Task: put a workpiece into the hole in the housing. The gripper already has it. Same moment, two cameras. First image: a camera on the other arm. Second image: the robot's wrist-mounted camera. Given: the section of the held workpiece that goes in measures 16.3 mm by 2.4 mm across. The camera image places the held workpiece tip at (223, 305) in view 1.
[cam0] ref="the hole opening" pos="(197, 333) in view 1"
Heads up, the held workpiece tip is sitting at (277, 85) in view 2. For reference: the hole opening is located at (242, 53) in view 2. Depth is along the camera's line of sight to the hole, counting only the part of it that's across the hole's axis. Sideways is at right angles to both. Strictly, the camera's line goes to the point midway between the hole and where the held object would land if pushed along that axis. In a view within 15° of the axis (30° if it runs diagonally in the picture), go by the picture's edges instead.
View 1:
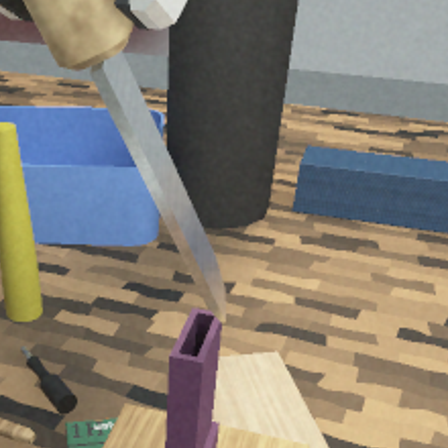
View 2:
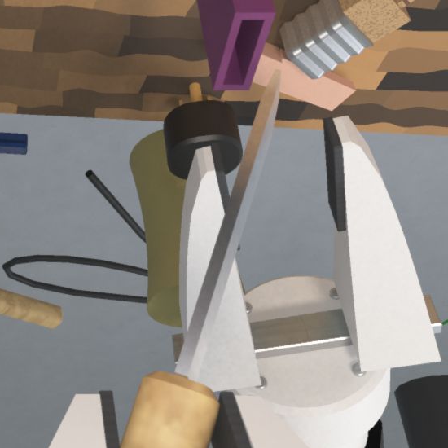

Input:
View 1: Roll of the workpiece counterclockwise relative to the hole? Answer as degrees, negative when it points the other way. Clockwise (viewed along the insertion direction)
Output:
13
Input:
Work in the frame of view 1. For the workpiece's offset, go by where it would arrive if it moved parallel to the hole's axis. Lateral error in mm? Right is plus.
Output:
5.6 mm
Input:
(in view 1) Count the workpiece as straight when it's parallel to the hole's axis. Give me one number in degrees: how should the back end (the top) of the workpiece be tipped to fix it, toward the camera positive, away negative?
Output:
-13°
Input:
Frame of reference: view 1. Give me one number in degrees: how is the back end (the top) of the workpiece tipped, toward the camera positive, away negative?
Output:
+13°
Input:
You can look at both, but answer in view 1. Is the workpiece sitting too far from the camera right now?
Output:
No
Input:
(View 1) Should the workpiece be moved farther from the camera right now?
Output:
Yes
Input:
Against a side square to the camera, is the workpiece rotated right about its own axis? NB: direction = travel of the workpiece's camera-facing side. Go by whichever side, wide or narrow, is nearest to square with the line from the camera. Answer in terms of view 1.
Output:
no
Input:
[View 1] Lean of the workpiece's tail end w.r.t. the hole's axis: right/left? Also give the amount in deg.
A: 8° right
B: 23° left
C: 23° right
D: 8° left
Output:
B
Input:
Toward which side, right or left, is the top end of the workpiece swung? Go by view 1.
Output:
left
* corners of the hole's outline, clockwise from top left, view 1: (197, 312), (215, 315), (197, 357), (178, 353)
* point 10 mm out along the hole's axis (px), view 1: (200, 300)
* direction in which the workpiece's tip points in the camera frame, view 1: [0.42, 0.62, 0.66]
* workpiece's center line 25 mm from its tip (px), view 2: (244, 190)
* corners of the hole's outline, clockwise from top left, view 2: (241, 19), (264, 19), (243, 84), (222, 84)
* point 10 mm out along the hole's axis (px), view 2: (249, 87)
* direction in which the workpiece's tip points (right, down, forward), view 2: [0.35, -0.90, 0.27]
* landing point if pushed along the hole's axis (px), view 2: (269, 53)
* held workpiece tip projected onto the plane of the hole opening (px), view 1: (219, 337)
